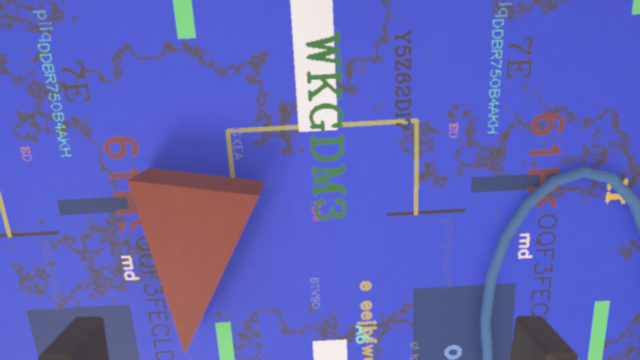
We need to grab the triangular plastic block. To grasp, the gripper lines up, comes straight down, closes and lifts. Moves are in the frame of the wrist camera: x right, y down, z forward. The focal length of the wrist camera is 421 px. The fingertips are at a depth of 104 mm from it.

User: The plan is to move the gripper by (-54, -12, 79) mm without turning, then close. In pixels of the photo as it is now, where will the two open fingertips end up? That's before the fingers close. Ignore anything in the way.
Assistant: (76, 244) and (305, 244)

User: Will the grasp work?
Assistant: Yes.
